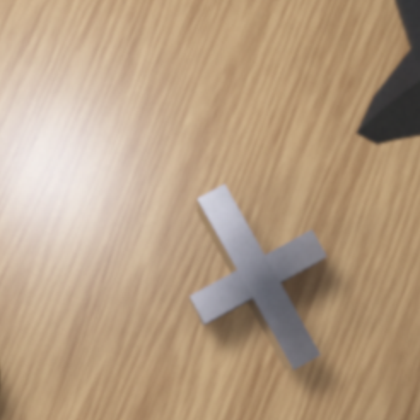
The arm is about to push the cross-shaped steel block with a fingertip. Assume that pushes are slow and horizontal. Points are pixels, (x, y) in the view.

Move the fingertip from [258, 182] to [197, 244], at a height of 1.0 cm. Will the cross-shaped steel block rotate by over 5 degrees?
Yes.
